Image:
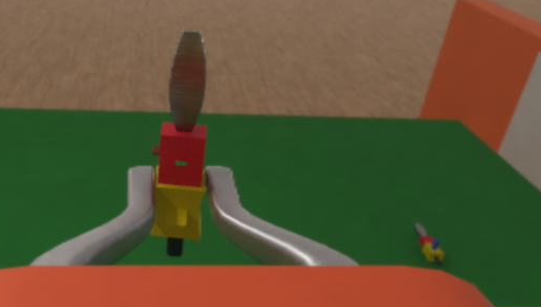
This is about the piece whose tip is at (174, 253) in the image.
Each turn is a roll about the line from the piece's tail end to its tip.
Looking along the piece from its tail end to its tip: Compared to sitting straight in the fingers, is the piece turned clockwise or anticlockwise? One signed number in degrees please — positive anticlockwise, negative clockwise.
-8
